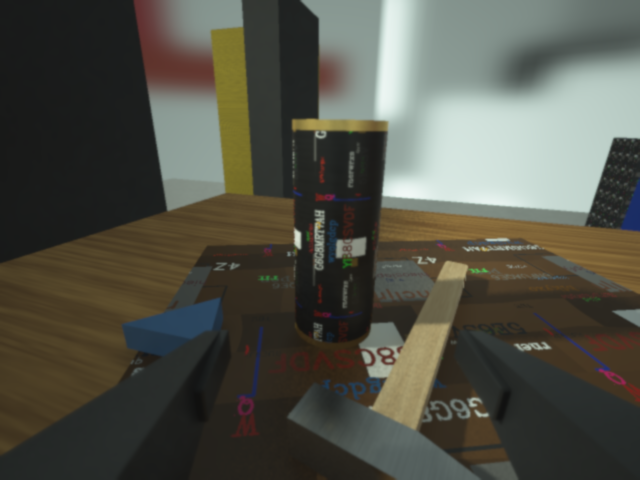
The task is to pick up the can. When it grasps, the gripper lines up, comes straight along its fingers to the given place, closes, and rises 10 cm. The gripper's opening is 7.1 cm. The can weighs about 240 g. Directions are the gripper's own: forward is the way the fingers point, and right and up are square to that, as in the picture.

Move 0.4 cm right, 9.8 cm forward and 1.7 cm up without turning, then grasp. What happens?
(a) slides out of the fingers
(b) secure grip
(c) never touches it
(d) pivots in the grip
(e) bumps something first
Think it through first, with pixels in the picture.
Open fingertips: (277, 209) and (396, 210)
Their height above the table: 8.4 cm
Way in: clear.
The fingers overlap it by 2.1 cm from their tips.
Width at the pads: 5.0 cm
Once gripped, the pads press on it about 15° from head-on.
Weight: about 240 g
Center of mass: (336, 234)
The pads can hold that.
Answer: b

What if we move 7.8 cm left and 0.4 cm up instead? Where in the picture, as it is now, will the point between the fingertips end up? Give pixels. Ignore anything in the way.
(90, 331)

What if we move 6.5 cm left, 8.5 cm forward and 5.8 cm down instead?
(224, 330)

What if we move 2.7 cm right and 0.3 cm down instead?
(428, 351)
